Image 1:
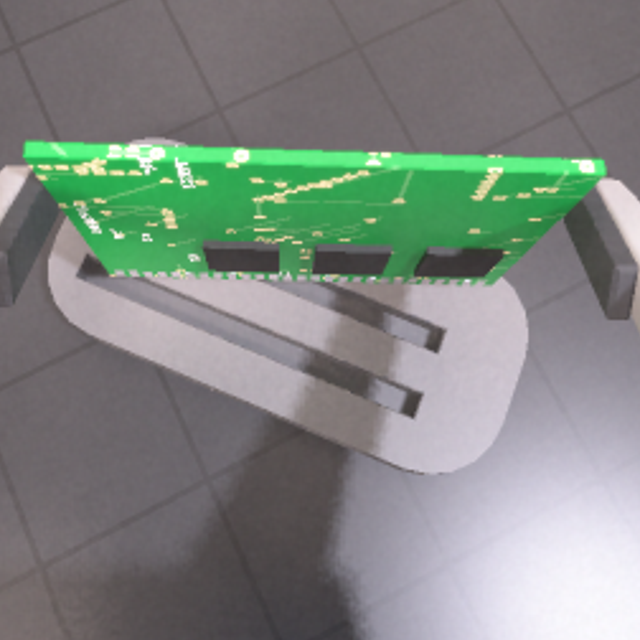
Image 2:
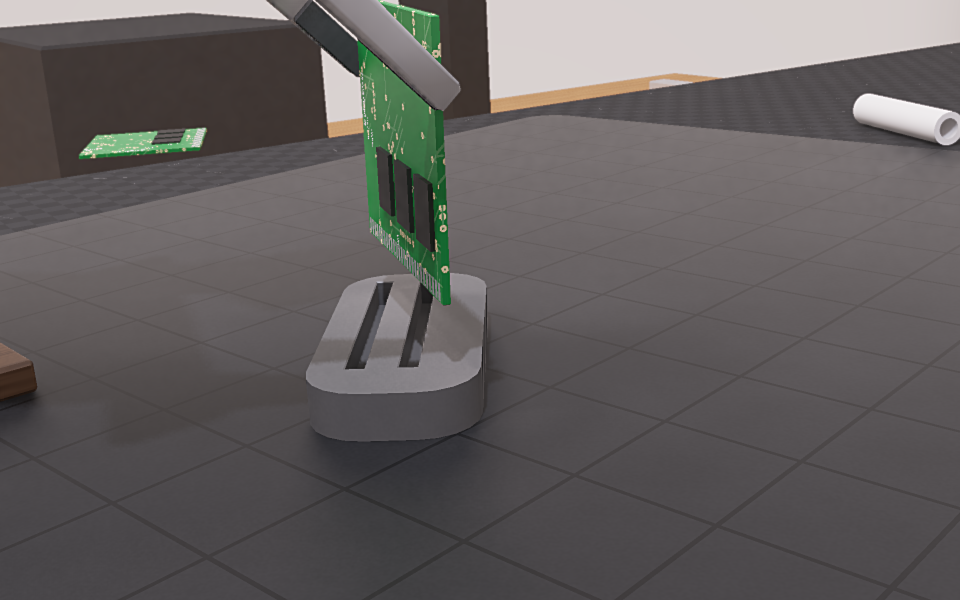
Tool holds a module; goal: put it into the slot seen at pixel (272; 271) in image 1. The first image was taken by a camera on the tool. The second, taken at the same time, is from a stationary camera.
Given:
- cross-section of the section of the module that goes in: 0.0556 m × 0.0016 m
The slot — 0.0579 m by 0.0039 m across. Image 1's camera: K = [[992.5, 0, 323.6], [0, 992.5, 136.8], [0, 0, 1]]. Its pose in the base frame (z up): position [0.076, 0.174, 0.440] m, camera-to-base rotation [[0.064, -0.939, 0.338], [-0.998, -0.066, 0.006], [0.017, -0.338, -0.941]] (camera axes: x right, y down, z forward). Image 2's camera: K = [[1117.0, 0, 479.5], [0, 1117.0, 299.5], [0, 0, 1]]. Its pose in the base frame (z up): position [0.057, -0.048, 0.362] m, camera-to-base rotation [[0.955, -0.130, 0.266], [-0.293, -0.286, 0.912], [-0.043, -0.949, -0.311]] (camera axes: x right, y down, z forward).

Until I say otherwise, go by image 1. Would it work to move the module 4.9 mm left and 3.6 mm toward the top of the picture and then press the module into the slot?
No. Turn the module 21° clockwise, as seen from its back end. Then make that move, and slide it straight in.
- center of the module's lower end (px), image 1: (302, 275)
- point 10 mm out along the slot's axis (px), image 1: (270, 258)
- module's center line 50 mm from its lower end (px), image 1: (316, 170)
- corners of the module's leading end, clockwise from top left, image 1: (117, 265), (485, 275), (486, 286), (116, 276)
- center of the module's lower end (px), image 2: (406, 264)
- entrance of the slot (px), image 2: (419, 318)
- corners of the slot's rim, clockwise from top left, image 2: (420, 280), (436, 279), (418, 366), (398, 367)
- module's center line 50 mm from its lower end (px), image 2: (393, 24)
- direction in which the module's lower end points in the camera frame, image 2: [0.03, 0.94, 0.34]
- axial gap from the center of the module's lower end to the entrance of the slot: 14.3 mm
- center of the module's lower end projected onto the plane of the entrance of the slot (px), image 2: (410, 327)
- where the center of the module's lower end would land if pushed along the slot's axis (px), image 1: (303, 294)

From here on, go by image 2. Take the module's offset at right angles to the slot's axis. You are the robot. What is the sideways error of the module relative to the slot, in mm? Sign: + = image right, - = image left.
-2.1 mm

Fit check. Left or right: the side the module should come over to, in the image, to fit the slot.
Right
